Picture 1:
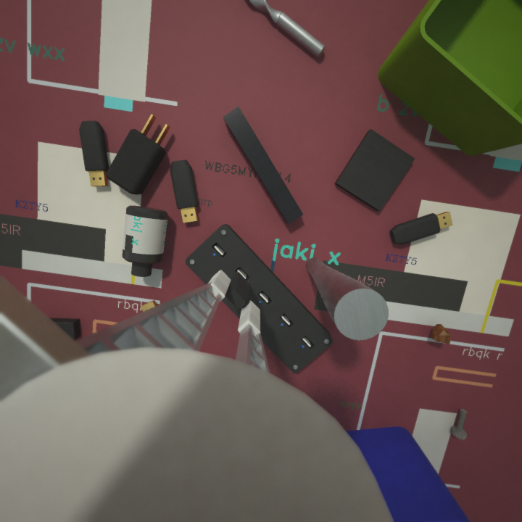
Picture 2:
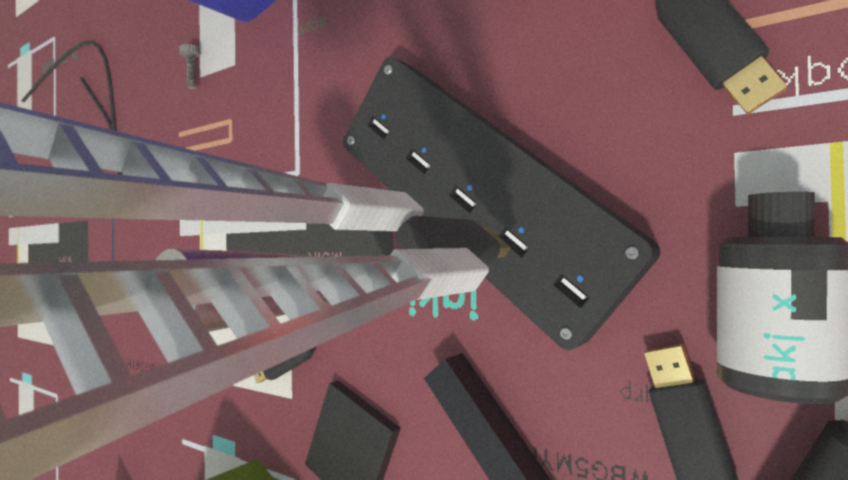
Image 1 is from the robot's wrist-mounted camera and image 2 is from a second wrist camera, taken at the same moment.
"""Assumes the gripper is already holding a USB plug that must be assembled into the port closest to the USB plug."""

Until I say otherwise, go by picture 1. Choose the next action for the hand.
It's lined up and straight, so slide it straight in.
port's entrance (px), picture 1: [242, 274]
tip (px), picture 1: [241, 278]
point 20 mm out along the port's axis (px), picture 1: [240, 280]
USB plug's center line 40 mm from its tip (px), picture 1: [237, 294]
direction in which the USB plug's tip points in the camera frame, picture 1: [0.00, -0.17, 0.99]
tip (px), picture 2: [495, 242]
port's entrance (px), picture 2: [513, 241]
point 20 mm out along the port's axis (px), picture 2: [487, 242]
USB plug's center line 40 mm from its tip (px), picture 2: [430, 242]
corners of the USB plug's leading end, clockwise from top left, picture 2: [487, 226], [511, 247], [504, 257], [480, 236]
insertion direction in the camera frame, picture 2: [0.58, 0.00, 0.82]
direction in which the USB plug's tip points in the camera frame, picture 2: [0.58, 0.00, 0.82]
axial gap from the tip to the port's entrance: 0.0142 m
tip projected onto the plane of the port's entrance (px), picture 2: [513, 241]
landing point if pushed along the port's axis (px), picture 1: [242, 274]
